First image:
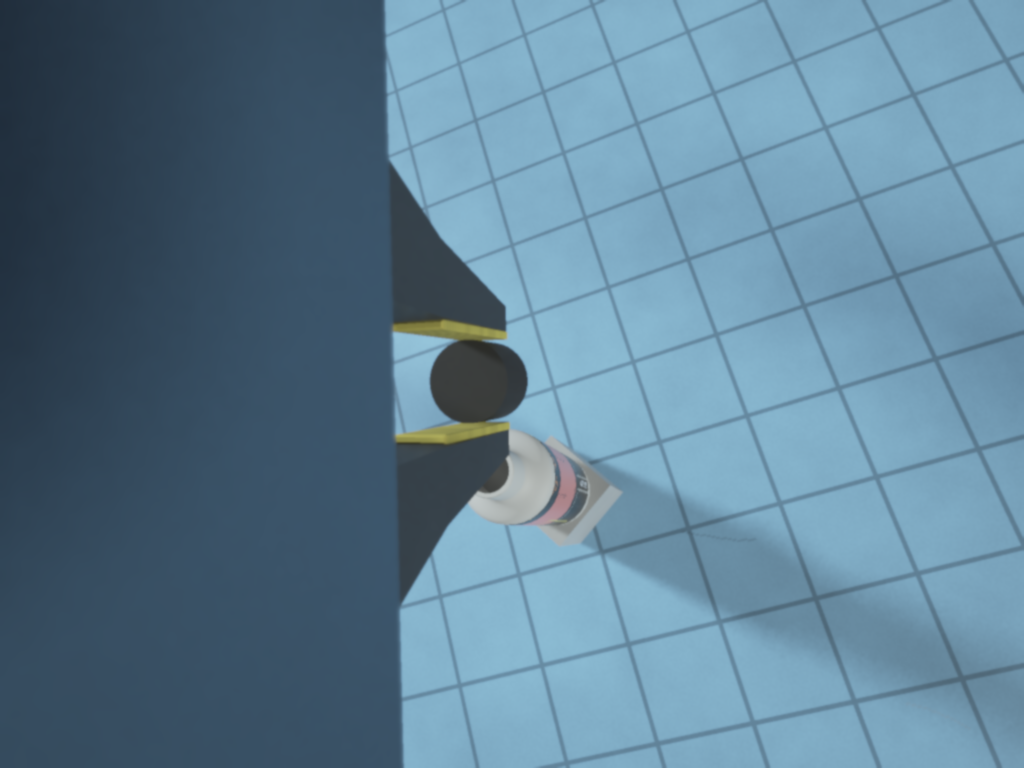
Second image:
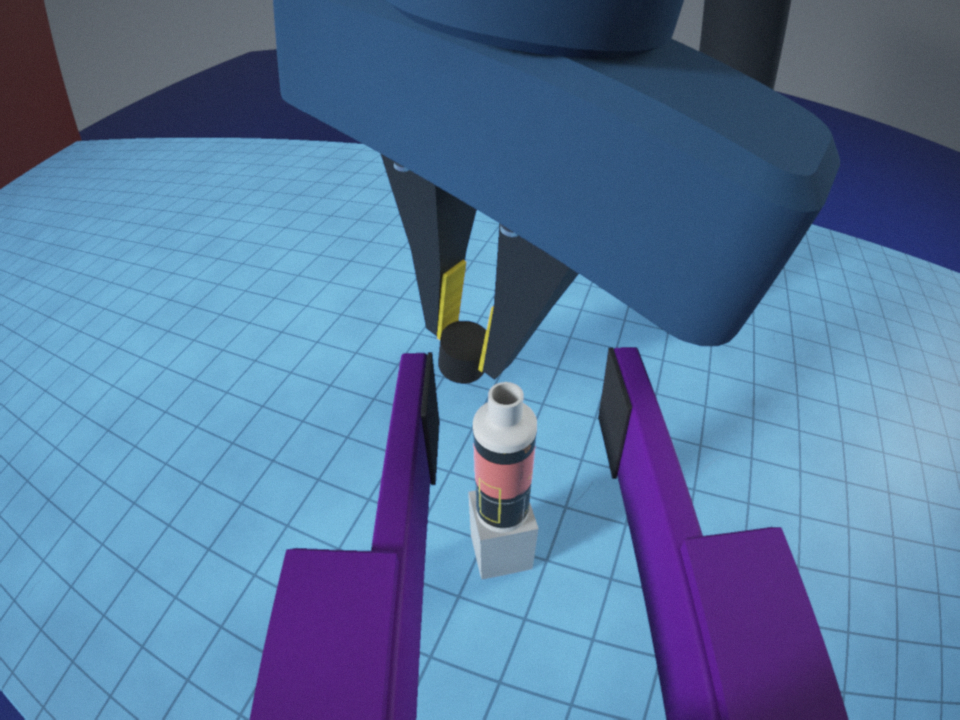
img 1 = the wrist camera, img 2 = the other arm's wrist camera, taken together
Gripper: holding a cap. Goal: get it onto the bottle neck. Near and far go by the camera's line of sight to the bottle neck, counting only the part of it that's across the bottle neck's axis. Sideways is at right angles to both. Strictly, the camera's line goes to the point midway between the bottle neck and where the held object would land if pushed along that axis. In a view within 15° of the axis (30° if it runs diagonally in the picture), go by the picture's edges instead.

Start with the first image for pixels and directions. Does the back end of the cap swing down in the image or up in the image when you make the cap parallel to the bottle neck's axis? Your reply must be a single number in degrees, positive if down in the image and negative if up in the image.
-13

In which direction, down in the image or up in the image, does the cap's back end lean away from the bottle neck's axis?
Down

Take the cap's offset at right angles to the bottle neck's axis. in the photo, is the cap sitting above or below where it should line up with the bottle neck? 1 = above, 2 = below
1

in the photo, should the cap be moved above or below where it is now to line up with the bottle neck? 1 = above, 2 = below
2
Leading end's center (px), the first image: (491, 380)
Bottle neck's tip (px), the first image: (487, 470)
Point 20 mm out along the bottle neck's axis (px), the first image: (458, 462)
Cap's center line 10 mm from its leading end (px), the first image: (475, 381)
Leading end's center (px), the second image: (462, 364)
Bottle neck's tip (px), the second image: (505, 394)
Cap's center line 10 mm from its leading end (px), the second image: (464, 347)
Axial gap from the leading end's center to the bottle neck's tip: 2.1 mm
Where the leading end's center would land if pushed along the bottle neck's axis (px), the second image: (462, 368)
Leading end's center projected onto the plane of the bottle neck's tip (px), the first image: (494, 382)

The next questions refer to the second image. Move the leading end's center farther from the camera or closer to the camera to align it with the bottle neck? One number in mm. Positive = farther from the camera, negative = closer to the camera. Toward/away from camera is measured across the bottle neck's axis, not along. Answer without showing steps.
-13.5

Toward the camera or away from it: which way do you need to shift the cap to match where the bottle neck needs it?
Toward
